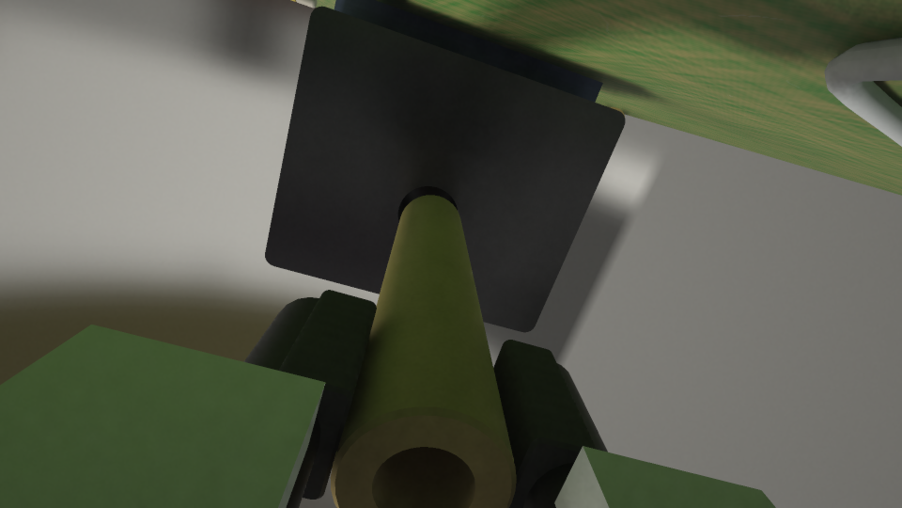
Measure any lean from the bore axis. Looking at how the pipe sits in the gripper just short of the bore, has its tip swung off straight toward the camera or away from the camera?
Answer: Its tip has swung 4° away from the camera.
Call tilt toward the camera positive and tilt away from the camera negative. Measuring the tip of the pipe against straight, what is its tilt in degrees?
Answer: -4°
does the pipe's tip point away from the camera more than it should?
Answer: yes
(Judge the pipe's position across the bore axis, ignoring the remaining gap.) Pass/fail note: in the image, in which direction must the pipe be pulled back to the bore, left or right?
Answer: Left
